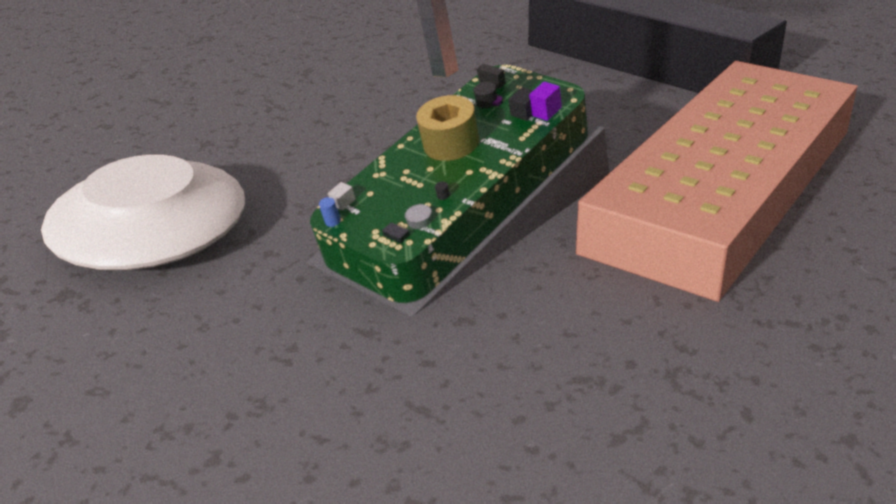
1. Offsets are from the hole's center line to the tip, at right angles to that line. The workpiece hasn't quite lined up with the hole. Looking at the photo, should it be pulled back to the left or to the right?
It should be pulled back to the left.
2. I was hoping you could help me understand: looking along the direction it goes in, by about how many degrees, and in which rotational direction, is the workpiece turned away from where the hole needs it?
16° counterclockwise
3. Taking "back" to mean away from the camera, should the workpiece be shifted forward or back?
back
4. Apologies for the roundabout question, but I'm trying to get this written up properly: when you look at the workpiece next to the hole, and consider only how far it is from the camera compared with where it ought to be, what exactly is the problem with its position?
It's too close to the camera
